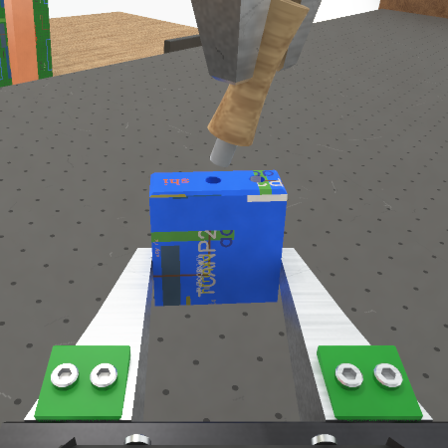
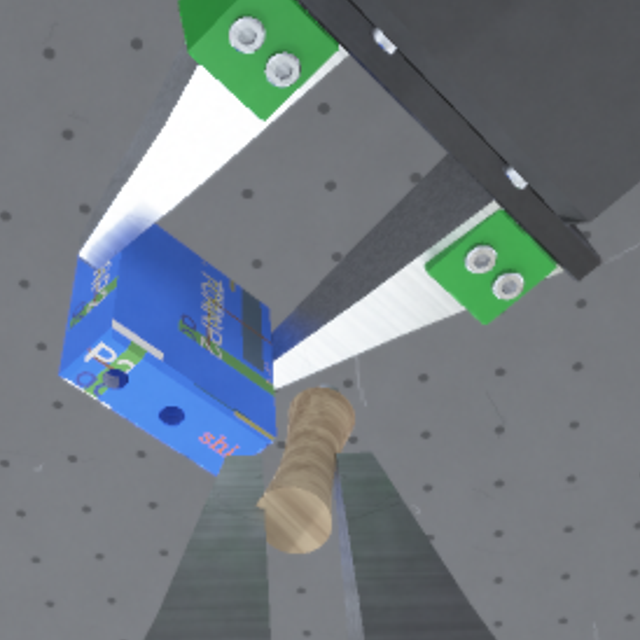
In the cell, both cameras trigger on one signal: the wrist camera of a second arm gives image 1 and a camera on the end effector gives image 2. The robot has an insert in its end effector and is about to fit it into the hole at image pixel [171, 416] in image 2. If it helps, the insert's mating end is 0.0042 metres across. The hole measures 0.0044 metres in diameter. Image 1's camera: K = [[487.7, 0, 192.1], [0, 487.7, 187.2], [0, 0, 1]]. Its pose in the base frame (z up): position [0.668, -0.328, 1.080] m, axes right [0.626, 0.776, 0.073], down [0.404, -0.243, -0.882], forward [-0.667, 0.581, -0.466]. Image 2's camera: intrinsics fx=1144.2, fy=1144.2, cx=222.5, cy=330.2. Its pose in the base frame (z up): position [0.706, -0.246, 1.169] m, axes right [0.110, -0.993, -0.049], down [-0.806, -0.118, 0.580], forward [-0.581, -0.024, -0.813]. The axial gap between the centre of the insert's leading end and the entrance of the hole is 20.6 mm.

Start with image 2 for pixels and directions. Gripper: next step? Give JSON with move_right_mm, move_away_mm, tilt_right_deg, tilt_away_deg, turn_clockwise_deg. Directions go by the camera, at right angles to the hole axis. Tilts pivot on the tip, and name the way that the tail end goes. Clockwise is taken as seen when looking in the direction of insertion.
{"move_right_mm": -24.4, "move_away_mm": 22.6, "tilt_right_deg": 12, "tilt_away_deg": 15, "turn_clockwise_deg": 0}
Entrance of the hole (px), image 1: (213, 179)
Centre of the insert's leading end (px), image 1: (219, 161)
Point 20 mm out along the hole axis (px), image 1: (214, 111)
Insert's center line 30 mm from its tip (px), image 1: (278, 13)
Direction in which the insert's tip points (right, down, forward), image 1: [-0.32, 0.83, 0.46]
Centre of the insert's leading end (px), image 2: (327, 396)
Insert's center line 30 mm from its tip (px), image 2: (295, 509)
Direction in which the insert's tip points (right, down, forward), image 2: [0.21, -0.41, 0.89]
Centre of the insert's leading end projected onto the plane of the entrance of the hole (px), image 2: (317, 308)
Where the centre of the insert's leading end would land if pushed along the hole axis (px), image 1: (217, 247)
